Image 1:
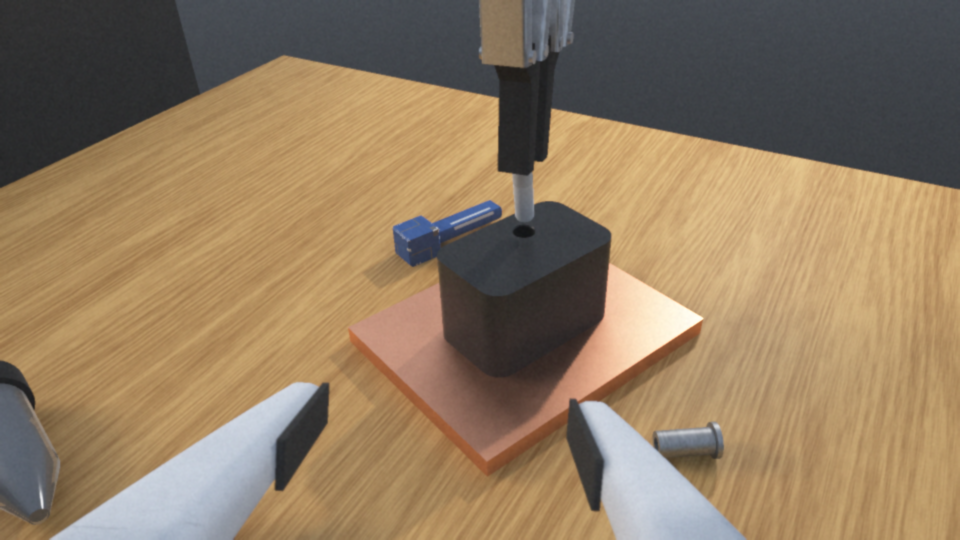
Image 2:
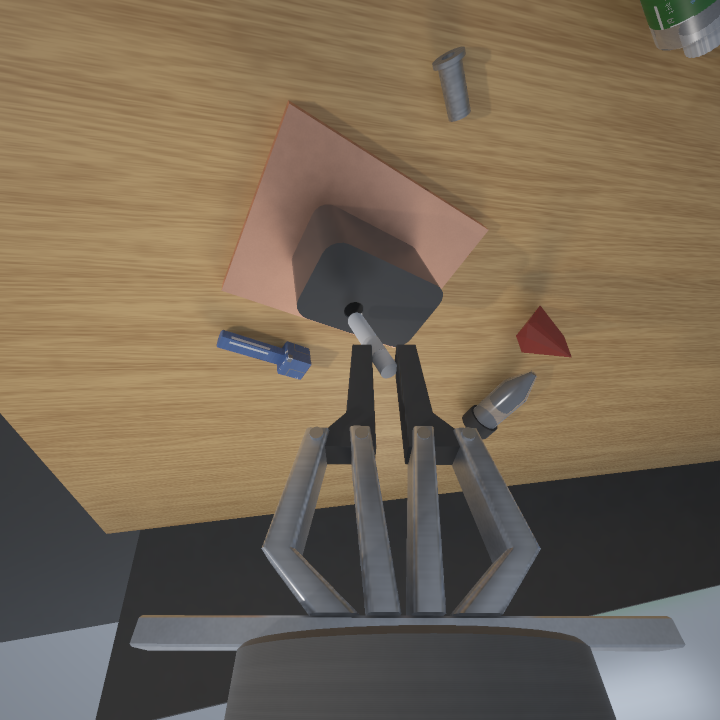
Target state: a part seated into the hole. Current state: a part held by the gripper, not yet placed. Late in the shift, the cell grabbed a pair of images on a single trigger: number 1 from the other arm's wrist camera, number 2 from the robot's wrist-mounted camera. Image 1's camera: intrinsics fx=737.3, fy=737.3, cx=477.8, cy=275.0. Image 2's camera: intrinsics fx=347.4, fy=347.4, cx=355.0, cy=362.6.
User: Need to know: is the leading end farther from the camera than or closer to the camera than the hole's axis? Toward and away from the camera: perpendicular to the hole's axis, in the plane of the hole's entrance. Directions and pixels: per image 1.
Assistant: Farther

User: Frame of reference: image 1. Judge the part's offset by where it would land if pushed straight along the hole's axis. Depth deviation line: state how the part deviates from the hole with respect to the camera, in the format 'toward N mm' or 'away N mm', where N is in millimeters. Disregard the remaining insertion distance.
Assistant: away 0.8 mm

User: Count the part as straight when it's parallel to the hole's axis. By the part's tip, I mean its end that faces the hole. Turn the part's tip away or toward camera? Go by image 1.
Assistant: toward

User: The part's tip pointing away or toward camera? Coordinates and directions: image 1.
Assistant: away

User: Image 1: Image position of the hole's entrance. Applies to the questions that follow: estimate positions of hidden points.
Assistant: (523, 231)

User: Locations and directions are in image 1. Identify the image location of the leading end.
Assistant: (524, 216)

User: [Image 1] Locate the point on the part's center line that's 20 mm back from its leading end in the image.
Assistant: (522, 181)

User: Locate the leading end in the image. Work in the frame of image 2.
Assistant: (354, 318)

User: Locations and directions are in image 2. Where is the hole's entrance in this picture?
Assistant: (354, 310)

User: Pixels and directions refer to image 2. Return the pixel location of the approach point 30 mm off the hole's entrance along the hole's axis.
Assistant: (365, 349)

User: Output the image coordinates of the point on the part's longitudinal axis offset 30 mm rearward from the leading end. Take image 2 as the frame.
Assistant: (380, 356)

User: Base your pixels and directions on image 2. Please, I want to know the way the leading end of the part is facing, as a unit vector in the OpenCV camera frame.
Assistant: [-0.38, -0.65, 0.66]

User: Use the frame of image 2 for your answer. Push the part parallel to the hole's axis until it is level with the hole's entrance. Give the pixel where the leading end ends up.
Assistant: (352, 310)

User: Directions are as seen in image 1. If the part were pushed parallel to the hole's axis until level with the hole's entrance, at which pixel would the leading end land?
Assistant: (524, 230)
